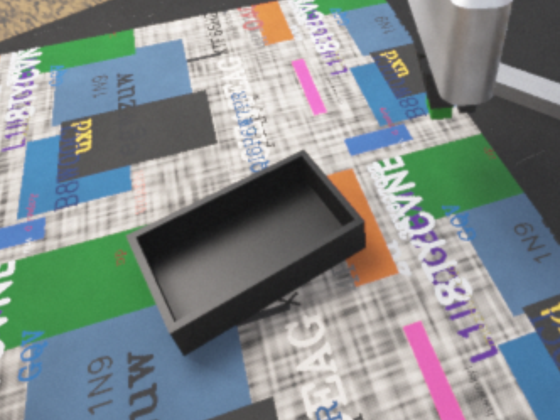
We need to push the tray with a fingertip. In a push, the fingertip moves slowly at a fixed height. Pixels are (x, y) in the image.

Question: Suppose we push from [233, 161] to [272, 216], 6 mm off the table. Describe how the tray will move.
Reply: It slides, and turns clockwise by about 20° (seen from above).
